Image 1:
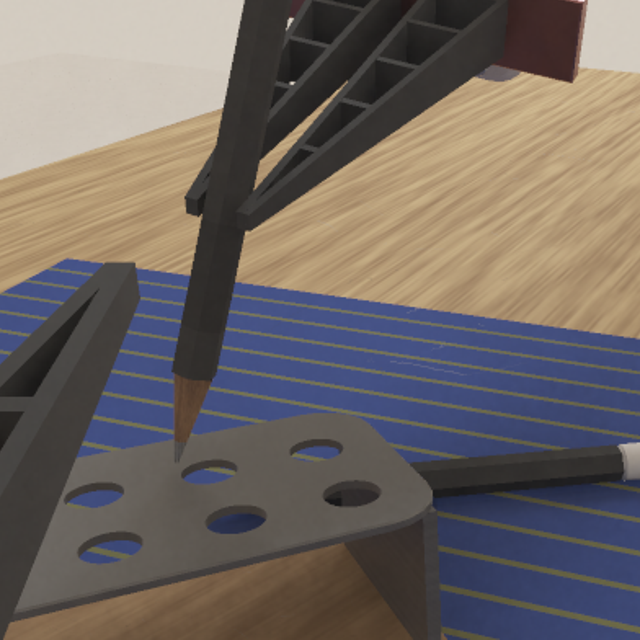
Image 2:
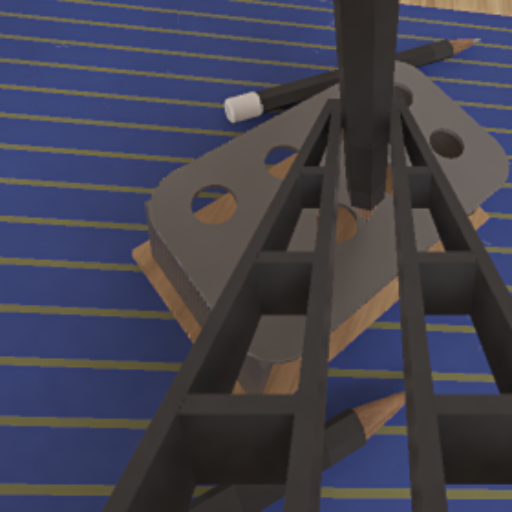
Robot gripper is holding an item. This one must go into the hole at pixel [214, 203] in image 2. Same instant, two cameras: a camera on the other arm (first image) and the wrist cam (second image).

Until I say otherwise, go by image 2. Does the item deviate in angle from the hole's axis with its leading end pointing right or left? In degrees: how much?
right, 11°
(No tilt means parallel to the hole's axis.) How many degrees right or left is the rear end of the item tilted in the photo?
11° left.
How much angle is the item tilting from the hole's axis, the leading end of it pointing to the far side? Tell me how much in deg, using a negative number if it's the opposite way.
11
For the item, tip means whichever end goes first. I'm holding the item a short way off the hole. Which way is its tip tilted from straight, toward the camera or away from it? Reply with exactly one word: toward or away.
away
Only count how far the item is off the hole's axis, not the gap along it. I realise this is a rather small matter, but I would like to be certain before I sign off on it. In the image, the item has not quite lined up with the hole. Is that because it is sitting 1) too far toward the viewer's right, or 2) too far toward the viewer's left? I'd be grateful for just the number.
1
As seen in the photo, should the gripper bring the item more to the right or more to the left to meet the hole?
It should bring it more to the left.
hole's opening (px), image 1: (351, 493)
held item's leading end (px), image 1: (176, 462)
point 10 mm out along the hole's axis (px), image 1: (349, 446)
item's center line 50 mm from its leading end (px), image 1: (222, 233)
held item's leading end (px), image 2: (365, 220)
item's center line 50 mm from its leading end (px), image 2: (365, 134)
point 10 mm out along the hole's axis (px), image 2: (215, 184)
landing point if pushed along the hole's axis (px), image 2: (364, 223)
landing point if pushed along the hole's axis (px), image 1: (176, 468)
